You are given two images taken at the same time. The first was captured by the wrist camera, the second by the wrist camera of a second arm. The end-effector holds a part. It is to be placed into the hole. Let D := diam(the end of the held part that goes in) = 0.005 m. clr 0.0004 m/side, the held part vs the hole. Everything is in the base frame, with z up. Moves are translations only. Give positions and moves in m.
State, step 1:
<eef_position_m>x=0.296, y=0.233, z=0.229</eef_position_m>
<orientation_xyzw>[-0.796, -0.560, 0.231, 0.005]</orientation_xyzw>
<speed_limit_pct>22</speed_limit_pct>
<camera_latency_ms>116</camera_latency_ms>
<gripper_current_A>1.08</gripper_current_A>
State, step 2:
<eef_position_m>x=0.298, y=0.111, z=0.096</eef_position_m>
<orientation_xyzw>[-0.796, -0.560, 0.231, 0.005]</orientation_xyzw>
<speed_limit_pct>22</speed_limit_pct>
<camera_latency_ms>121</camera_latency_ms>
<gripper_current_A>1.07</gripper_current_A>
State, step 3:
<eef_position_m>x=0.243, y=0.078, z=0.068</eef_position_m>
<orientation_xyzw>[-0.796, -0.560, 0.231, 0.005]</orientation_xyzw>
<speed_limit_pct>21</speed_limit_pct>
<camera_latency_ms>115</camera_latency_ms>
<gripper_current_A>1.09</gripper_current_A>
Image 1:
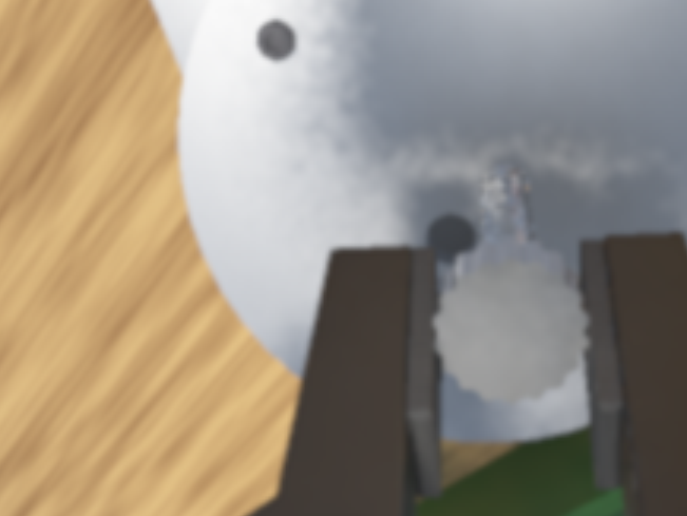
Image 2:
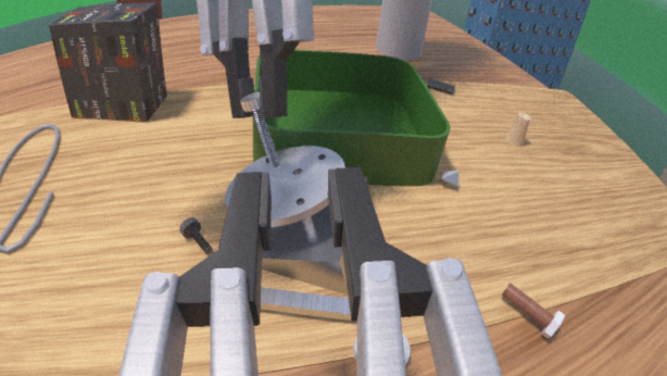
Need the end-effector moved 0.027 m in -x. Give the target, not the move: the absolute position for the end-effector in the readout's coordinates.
x=0.216, y=0.078, z=0.068
